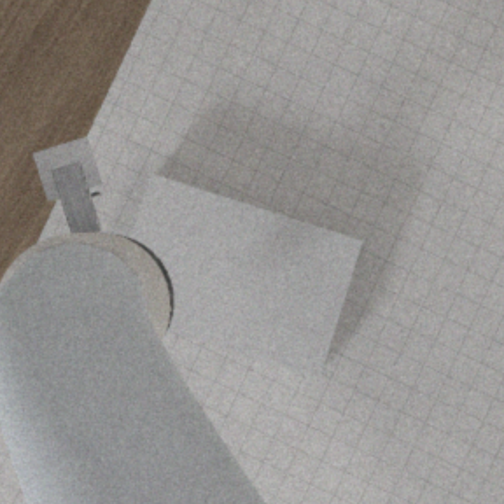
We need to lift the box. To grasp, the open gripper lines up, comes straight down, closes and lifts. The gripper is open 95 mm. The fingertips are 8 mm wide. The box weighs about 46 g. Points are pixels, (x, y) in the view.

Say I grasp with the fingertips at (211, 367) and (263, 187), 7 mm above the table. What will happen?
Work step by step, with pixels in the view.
Way in: clear.
The fingers overlap it by 16 mm from their tips.
Width at the pads: 71 mm
Once gripped, the pads press on it head-on.
Weight: about 46 g
Center of mass: (235, 275), 1 mm horizontally from the middle of where it's gripped
The pads can hold that.
Answer: It's held firmly, and lifts cleanly.
